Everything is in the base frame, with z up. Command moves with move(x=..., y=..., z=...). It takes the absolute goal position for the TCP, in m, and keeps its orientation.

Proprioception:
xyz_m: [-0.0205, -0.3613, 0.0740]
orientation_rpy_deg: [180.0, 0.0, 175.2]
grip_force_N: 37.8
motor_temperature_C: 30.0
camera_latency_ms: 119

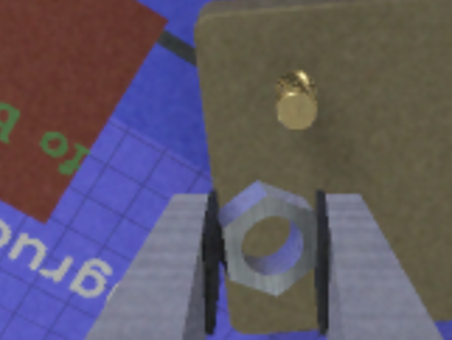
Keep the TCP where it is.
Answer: move(x=-0.0205, y=-0.3613, z=0.0740)
